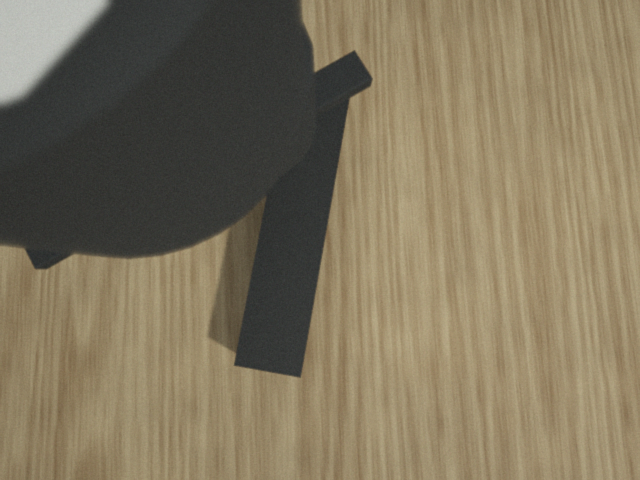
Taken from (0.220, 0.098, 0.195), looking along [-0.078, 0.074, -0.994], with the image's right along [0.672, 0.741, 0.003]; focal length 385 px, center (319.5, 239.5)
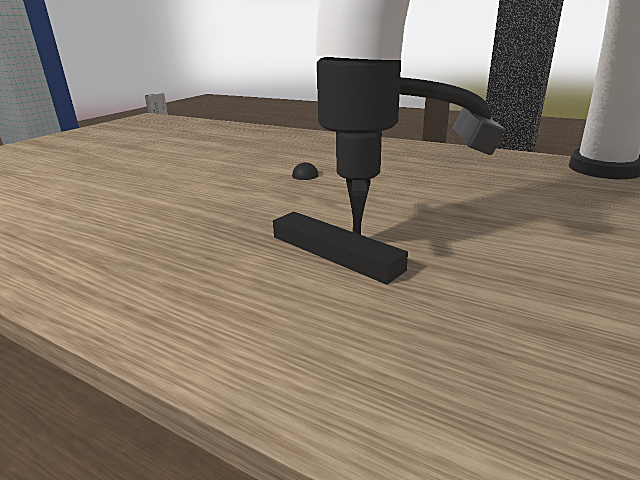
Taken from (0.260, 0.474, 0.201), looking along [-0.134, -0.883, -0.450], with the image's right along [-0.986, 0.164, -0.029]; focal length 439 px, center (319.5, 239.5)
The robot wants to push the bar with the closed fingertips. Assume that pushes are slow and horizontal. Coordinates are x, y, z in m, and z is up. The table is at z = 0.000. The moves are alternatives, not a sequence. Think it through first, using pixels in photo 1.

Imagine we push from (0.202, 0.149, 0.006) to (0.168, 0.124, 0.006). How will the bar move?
Center of mass: (296, 220)
Path: (370, 184) to (287, 170)
Looking along the push, its line passes 0.025 m right of the center of mass.
Pushing on the right turns it counterclockwise.
Answer: It slides, and turns counterclockwise by about 25° (seen from above).

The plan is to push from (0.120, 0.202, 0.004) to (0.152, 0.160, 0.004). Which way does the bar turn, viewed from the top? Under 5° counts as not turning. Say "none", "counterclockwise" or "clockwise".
Center of mass: (296, 220)
Path: (336, 9) to (319, 103)
The line of the push goes through the center of mass.
That leaves almost no lever to turn it.
Answer: none

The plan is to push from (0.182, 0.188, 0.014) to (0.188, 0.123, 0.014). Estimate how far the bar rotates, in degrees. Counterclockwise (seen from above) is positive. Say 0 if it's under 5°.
Center of mass: (296, 220)
Path: (402, 100) to (312, 197)
Looking along the push, its line passes 0.001 m right of the center of mass.
The fingertip meets that side 58° from head-on, so it slides along it, and the force ends up right of the center of mass.
That turns it counterclockwise.
Answer: 14
